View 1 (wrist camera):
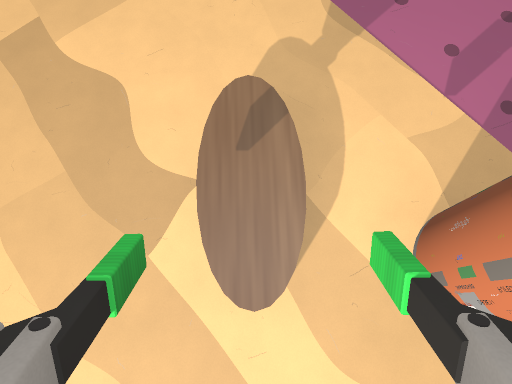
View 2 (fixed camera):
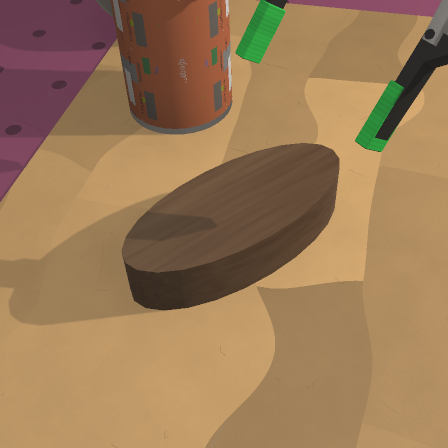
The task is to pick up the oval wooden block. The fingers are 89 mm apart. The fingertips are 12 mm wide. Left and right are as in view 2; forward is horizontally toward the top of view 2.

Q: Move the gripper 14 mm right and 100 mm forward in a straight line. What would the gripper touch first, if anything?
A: Nothing
